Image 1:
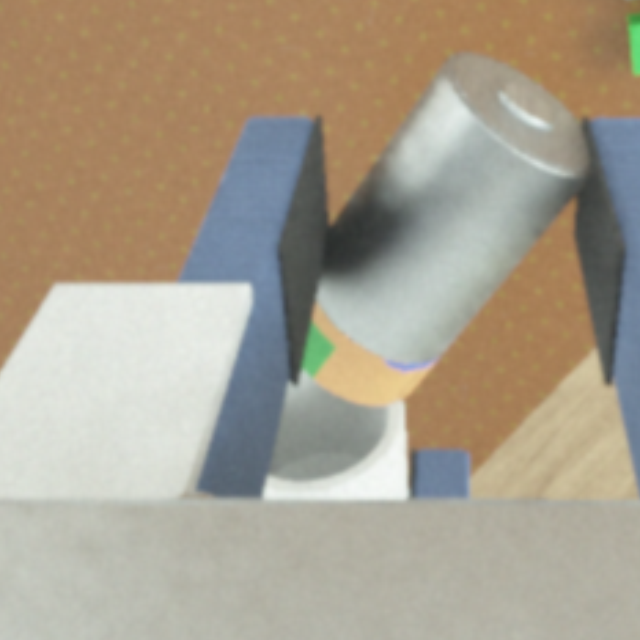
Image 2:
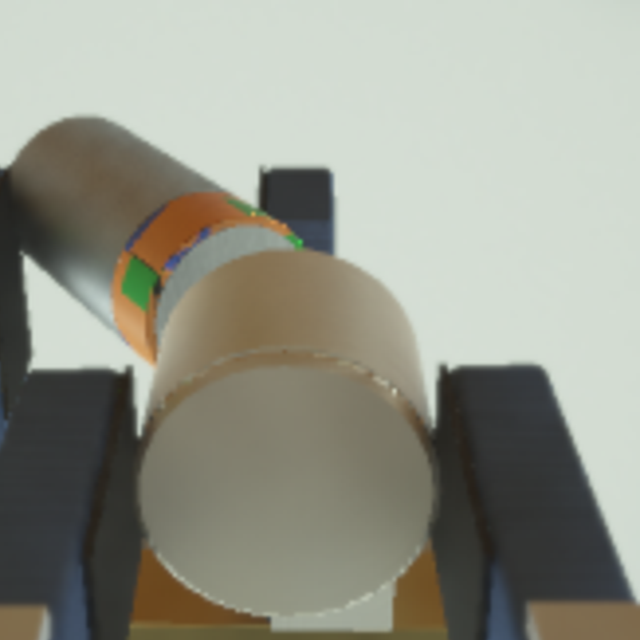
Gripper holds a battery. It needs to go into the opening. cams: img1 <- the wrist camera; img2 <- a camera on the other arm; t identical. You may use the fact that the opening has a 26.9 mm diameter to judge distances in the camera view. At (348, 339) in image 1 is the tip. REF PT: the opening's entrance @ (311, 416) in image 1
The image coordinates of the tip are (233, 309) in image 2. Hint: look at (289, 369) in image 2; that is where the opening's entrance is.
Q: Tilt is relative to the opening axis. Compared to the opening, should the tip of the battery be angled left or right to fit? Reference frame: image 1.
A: Right.
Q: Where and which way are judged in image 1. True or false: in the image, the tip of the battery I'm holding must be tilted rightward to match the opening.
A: True
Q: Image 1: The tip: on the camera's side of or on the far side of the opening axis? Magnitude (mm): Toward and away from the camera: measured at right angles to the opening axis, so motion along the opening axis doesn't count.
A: camera's side, 1.8 mm
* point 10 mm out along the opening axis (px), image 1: (306, 374)
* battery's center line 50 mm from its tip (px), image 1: (524, 110)
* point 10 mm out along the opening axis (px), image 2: (289, 333)
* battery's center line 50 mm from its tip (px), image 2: (77, 194)
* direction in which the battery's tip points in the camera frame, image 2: [0.52, 0.41, -0.75]
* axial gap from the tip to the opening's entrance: 18.3 mm
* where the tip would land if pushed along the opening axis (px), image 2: (226, 371)
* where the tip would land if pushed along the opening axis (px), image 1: (355, 417)
